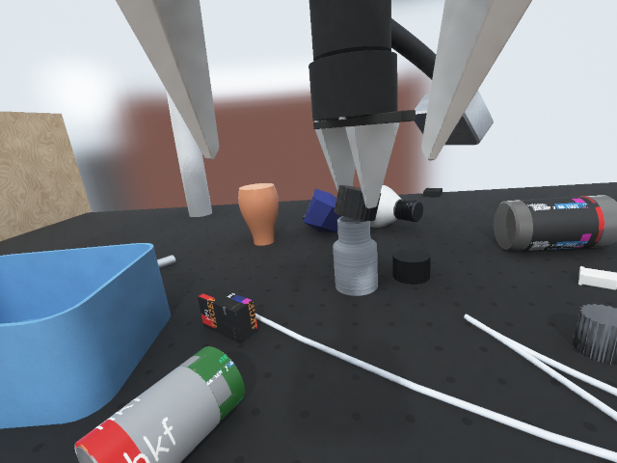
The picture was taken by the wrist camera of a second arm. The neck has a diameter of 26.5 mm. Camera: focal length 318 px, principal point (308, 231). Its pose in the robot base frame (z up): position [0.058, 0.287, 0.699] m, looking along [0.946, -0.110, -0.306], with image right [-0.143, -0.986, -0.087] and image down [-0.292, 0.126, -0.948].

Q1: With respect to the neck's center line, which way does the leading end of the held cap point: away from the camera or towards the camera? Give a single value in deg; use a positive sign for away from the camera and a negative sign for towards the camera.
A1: -6

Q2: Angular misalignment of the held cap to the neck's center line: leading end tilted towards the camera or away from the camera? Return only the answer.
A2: Towards

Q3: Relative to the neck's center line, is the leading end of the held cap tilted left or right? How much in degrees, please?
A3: 14° left

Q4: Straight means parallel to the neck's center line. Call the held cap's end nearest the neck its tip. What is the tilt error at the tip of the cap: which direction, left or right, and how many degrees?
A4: Left, 14°

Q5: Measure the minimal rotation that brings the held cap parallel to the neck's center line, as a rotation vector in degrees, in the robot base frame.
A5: [-15, -2, 0]

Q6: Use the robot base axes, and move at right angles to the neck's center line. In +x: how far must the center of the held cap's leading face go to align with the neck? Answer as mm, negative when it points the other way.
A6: 15.6

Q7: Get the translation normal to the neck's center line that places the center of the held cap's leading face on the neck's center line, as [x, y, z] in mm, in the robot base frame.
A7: [15.6, -3.3, 0.0]

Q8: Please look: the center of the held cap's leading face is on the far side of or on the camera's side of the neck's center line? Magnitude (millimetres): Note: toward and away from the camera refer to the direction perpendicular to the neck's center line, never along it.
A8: Hard to tell from this view: somewhere between 22.0 mm to the camera's side and 9.0 mm to the camera's side. I'd look again from closer, or from another side.

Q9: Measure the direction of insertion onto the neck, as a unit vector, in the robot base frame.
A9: [0.00, 0.00, -1.00]

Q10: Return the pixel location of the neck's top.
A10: (353, 218)

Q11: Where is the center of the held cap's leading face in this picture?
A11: (354, 215)

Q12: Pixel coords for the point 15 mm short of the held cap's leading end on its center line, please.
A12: (358, 196)

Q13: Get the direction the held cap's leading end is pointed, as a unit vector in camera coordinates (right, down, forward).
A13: [-0.17, 0.96, 0.23]

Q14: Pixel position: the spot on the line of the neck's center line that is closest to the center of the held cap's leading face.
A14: (353, 210)

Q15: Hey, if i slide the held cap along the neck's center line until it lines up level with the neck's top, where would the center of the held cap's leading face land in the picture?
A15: (354, 224)
